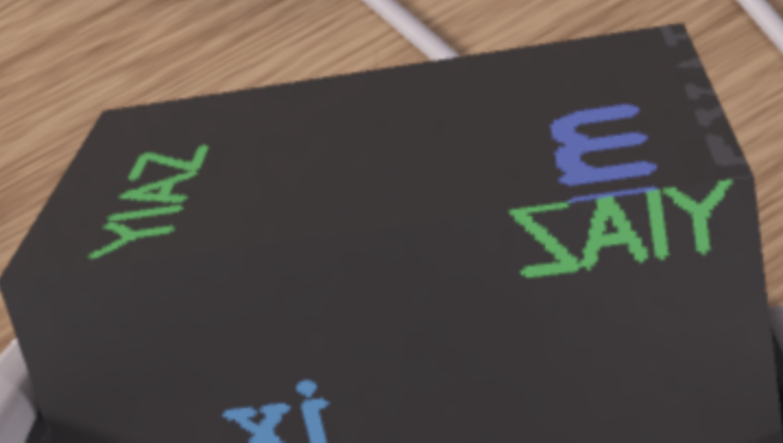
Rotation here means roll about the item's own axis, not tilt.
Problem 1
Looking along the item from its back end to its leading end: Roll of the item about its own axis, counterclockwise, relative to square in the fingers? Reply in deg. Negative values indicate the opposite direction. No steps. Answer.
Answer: 9
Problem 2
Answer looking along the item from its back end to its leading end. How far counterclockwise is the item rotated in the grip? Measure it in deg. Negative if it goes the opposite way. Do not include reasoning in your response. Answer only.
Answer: 9
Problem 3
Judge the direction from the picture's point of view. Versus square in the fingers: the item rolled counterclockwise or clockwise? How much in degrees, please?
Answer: 9 degrees counterclockwise
